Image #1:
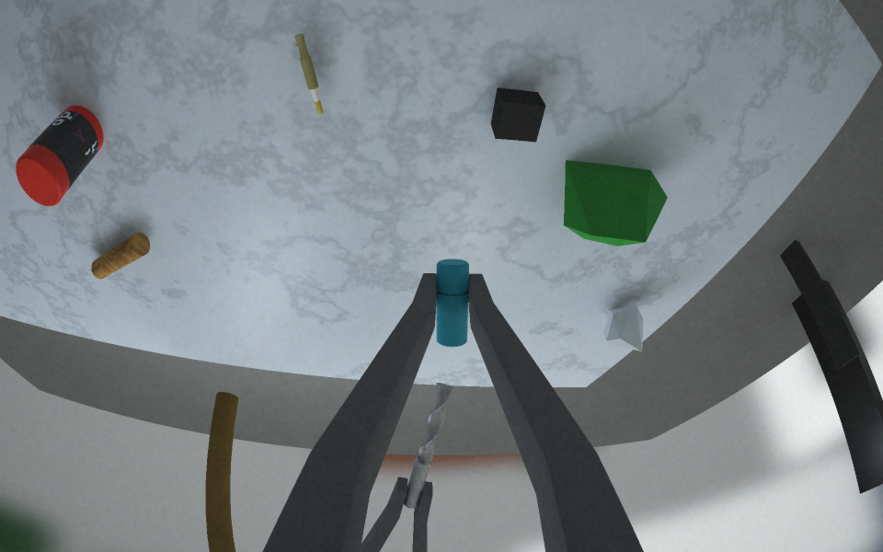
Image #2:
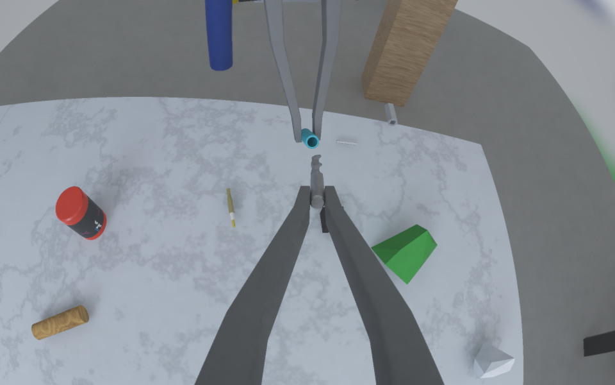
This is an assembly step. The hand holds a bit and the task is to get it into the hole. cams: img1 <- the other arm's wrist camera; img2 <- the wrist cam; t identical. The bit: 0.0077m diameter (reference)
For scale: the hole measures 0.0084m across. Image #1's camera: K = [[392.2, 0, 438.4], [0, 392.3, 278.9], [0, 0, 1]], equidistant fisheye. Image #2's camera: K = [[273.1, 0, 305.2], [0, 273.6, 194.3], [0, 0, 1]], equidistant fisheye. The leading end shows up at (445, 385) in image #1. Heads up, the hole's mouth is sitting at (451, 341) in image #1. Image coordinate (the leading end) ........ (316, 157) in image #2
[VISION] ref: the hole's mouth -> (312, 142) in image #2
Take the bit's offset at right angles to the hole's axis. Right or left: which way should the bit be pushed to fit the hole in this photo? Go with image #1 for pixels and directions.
It should be pushed to the right.

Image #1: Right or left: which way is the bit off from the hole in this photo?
It's off to the left.

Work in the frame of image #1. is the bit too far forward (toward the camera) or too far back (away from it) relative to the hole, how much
too far back, 5.7 mm

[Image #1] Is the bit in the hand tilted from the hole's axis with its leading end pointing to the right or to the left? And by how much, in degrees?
Right, 13.1 degrees

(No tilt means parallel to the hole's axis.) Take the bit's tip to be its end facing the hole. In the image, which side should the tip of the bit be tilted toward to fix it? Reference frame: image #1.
Left

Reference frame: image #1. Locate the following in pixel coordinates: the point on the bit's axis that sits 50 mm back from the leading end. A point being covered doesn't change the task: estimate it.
(420, 470)

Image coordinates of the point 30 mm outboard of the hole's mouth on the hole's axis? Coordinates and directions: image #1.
(450, 406)

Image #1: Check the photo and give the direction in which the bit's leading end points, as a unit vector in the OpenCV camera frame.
[0.23, -0.94, -0.25]

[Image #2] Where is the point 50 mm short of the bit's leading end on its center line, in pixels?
(317, 182)

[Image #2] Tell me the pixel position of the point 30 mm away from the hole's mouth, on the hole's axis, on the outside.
(321, 151)

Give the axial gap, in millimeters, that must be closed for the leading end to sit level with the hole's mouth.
23.3 mm

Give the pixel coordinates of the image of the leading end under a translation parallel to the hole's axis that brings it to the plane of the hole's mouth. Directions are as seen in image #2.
(309, 149)

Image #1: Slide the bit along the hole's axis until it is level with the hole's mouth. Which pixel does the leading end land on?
(445, 335)
